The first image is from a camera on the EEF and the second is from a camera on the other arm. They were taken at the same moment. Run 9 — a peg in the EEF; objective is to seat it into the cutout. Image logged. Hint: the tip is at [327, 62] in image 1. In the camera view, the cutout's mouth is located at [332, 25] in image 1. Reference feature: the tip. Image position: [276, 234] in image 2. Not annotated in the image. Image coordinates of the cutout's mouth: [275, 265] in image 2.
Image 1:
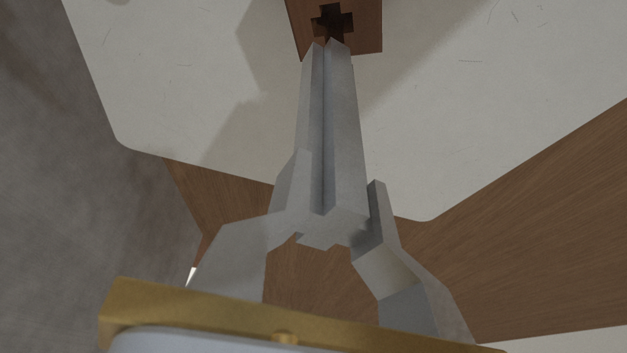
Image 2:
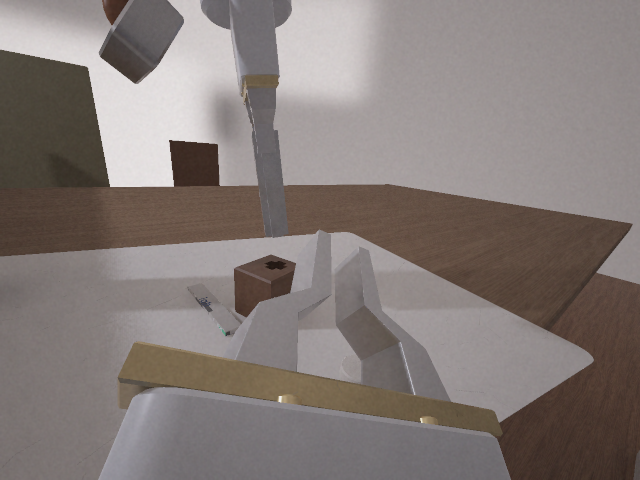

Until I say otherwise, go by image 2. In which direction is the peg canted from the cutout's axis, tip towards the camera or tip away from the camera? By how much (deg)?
Away, 0.4 degrees
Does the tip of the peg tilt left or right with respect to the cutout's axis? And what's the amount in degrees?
Right, 7.9 degrees
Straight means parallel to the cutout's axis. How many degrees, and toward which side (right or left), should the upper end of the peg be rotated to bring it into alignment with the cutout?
7.9° to the right
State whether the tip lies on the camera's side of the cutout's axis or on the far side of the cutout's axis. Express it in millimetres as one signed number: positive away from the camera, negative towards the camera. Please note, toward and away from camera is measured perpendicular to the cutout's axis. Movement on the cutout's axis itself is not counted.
0.1
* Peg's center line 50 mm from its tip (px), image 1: [328, 128]
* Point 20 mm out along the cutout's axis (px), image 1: [329, 45]
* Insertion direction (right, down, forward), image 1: [0.10, -0.83, 0.56]
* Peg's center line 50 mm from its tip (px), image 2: [270, 183]
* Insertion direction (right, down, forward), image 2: [-0.07, 0.94, 0.34]
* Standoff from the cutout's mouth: 34.2 mm
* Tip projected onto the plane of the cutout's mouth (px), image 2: [275, 265]
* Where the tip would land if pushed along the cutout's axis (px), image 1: [332, 25]
